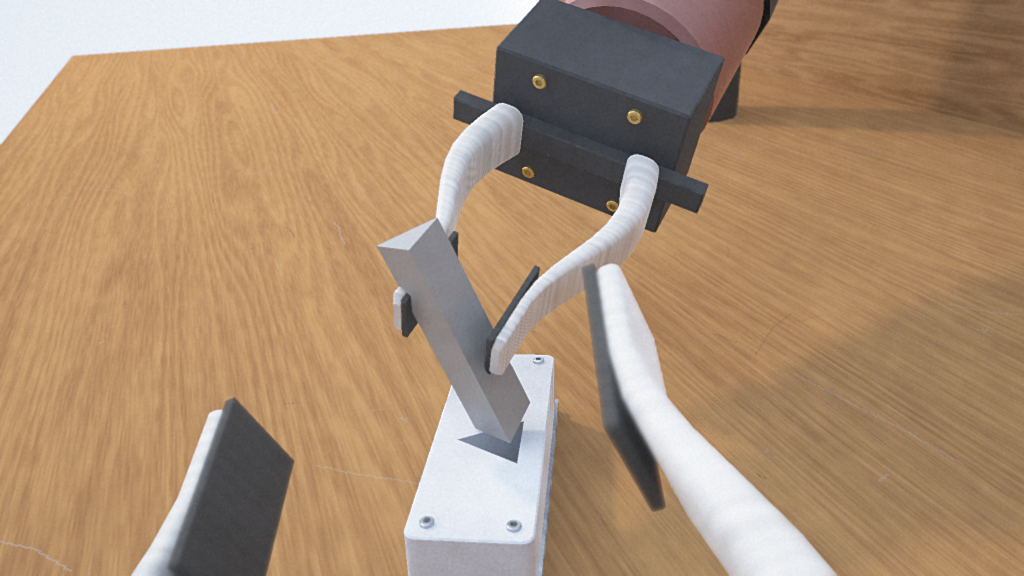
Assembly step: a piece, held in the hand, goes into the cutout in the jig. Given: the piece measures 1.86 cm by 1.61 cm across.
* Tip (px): x=505, y=424
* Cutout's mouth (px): x=499, y=440
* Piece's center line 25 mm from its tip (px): x=470, y=357
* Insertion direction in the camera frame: [0.03, 0.92, 0.40]
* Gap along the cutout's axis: 3.8 mm
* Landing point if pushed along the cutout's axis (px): x=505, y=435
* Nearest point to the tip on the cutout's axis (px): x=498, y=429
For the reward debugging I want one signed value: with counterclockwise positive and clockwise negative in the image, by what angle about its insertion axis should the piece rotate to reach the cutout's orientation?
15°
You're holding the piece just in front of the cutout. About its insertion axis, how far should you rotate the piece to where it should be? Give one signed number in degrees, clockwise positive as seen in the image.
-15°
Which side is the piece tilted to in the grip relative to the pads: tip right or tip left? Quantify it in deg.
Right, 36°
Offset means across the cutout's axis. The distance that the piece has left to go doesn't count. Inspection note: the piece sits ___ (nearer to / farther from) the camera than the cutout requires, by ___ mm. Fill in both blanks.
Farther from, 2.8 mm
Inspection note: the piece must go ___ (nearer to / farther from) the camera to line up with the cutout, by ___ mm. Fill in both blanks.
Nearer to, 2.8 mm
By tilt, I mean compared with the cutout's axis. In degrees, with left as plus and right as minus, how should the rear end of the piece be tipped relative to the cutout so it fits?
-22°
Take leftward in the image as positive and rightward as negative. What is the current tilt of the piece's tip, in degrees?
-22°
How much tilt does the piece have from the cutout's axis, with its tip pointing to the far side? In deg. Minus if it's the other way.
0
